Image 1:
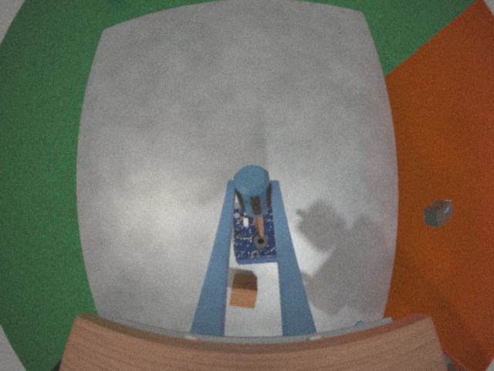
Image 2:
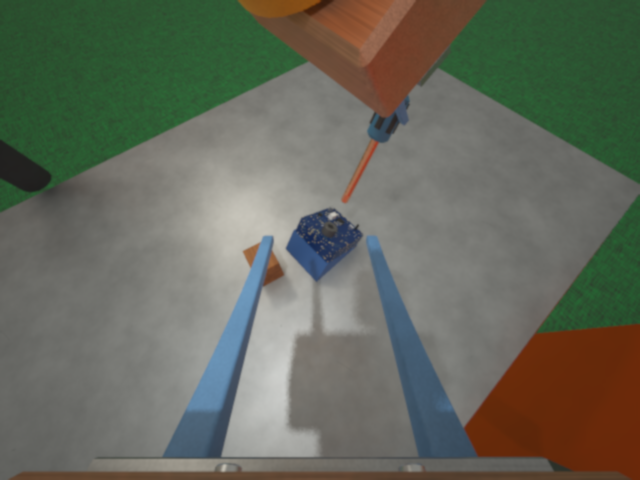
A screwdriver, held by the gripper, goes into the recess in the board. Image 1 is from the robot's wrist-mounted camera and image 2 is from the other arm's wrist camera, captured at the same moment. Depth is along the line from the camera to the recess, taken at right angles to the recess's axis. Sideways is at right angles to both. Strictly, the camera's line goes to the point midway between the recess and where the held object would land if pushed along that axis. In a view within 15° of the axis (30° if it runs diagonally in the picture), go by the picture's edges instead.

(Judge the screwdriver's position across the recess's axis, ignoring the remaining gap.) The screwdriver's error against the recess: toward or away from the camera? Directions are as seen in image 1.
Toward
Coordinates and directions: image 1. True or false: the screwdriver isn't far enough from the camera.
True
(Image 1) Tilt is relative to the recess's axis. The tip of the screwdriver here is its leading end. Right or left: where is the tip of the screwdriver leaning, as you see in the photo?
right
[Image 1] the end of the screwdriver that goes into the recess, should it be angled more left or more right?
left
